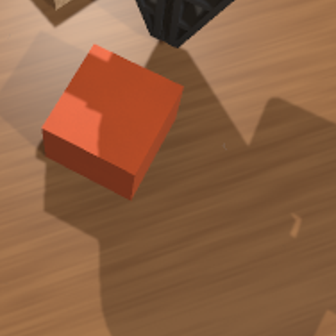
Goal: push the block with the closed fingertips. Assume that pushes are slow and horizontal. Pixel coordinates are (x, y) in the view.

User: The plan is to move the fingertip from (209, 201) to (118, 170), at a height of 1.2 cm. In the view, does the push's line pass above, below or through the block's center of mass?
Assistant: Below it

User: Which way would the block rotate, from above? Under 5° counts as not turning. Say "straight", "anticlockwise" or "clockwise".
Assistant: clockwise
